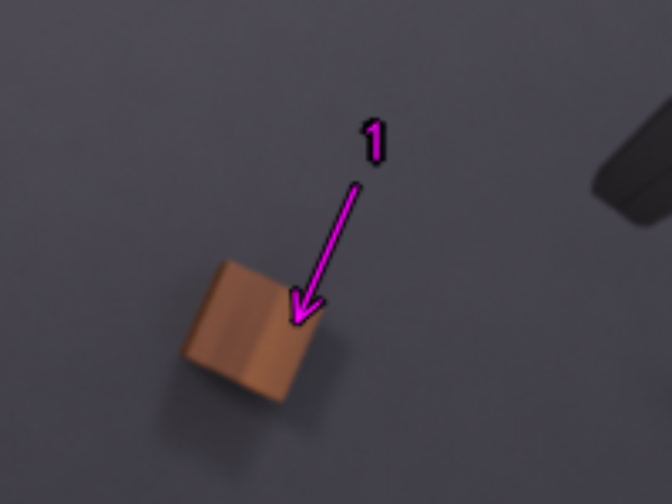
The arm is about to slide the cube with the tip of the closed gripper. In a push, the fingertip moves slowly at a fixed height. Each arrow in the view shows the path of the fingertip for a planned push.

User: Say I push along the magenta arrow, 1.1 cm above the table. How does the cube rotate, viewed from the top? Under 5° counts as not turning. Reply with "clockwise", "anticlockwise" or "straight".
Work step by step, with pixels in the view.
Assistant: The push goes from (355, 186) to (297, 321).
In the view, it goes mostly down.
The center of mass is at (248, 330).
The push's line passes right of the center of mass.
Pushing down, right of the center of mass, turns it clockwise.
Answer: clockwise
